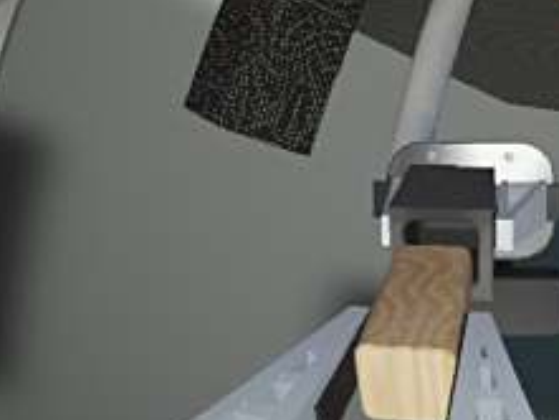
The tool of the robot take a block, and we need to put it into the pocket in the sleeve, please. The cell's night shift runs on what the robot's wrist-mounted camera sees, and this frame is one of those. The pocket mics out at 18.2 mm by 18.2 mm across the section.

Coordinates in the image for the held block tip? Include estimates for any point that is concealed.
(434, 278)
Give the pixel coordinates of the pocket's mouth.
(440, 256)
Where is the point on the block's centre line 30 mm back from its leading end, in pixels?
(415, 355)
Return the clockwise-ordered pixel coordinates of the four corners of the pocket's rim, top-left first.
(402, 221), (477, 223), (477, 288), (406, 285)
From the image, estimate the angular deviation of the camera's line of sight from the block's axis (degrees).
30 deg
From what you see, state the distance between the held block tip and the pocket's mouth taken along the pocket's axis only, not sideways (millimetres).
11.9 mm
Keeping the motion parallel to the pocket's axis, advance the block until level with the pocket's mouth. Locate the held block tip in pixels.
(439, 255)
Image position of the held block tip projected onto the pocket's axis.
(435, 279)
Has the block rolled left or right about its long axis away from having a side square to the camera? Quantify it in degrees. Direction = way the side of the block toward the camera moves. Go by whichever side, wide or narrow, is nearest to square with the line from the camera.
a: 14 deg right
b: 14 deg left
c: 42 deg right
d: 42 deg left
b
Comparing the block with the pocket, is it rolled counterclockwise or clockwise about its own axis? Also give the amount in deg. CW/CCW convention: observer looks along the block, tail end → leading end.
0 deg
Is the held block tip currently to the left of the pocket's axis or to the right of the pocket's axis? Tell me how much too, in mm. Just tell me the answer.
left, 0.3 mm
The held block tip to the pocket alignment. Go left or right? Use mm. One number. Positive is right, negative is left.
+0.3
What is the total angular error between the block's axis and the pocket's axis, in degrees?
0 deg
